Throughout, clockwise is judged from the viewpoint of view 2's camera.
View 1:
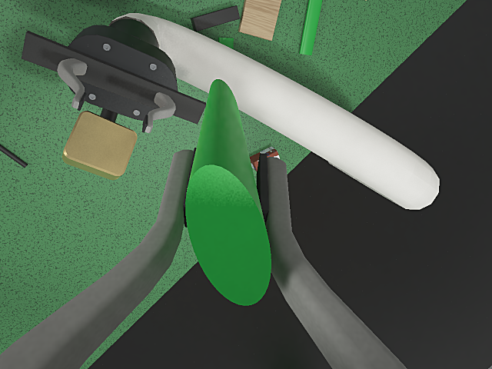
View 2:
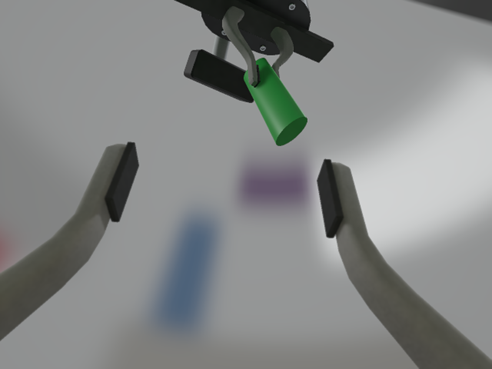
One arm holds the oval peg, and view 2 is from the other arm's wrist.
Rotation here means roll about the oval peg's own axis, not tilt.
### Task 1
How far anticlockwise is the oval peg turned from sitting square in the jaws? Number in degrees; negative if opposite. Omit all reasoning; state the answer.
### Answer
-20

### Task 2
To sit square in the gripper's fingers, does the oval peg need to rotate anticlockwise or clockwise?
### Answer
Anticlockwise
